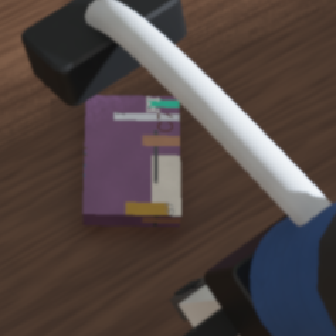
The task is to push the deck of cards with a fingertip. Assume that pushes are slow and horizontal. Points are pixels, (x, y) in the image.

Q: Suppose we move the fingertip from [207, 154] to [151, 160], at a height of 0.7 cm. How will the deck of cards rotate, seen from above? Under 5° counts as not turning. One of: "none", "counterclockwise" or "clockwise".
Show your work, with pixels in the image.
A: In the image, it goes mostly left.
The center of mass is at [131, 159].
The push's line passes through the center of mass.
Pushing left, through the center of mass, slides it with almost no turn.
Answer: none
